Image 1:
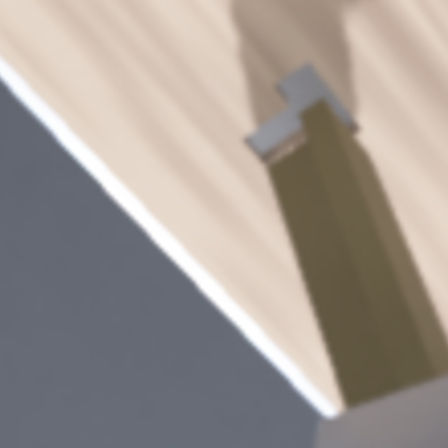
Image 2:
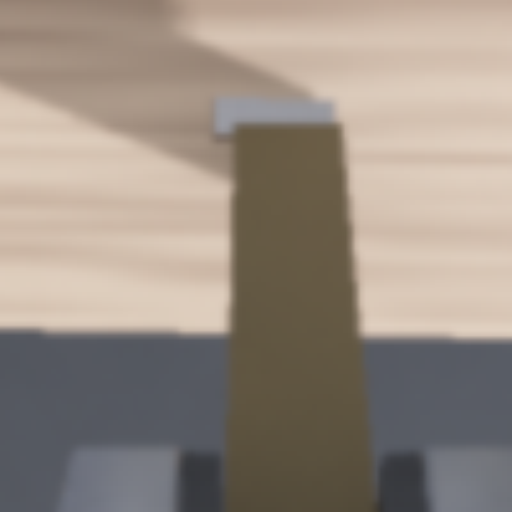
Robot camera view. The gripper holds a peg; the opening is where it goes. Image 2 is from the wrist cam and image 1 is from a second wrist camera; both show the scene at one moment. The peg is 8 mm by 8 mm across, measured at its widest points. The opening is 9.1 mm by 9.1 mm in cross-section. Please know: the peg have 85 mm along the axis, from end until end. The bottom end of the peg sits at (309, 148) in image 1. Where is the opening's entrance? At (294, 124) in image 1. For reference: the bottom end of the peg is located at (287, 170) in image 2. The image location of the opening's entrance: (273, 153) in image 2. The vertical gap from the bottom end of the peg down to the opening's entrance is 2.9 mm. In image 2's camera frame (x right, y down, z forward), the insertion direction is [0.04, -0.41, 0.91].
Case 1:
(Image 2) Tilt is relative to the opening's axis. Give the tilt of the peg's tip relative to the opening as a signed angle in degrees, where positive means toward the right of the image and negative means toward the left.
-2°
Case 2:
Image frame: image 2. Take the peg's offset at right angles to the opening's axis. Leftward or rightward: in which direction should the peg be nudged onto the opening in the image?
Leftward
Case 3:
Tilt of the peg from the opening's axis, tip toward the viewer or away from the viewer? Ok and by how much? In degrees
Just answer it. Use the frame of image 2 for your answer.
Toward, 1 degree
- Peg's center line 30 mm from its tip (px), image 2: (294, 402)
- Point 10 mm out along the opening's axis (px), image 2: (270, 215)
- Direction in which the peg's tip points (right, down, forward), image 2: [0.00, -0.44, 0.90]
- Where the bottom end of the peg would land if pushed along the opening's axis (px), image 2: (288, 152)
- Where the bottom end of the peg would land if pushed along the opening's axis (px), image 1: (302, 131)
